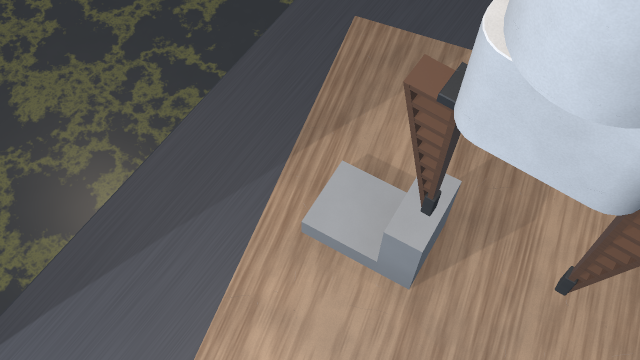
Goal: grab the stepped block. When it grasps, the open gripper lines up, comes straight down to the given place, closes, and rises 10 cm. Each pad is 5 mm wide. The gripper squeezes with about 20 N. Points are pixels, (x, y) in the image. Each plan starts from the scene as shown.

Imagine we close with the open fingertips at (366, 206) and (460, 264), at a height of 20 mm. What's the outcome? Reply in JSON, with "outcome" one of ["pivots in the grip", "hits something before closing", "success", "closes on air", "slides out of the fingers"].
{"outcome": "success"}

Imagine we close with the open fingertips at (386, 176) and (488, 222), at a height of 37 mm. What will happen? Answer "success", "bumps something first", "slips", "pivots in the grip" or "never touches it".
success

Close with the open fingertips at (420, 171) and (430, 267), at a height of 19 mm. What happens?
It slips out as the fingers close.

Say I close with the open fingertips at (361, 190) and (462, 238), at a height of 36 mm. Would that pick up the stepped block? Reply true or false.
true

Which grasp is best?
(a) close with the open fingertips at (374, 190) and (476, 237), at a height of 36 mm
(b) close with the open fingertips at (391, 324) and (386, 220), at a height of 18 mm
(a)

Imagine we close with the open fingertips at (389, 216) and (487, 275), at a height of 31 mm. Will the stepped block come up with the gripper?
Yes
